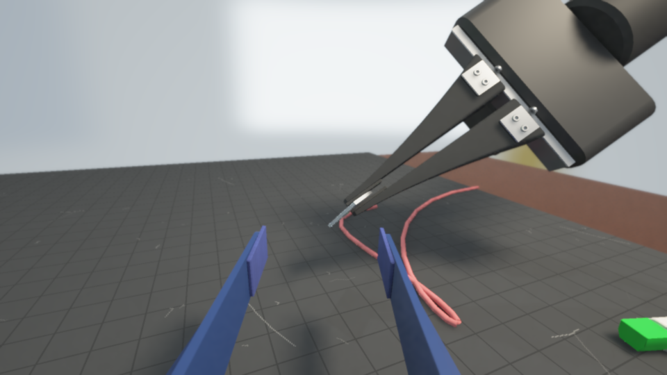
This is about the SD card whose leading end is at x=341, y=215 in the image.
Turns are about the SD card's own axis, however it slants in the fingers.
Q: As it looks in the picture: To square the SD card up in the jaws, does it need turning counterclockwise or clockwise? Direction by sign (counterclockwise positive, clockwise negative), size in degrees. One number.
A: -4.5

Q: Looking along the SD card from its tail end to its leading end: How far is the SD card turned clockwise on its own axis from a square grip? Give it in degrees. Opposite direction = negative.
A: 4.5

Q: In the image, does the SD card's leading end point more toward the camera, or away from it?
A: toward
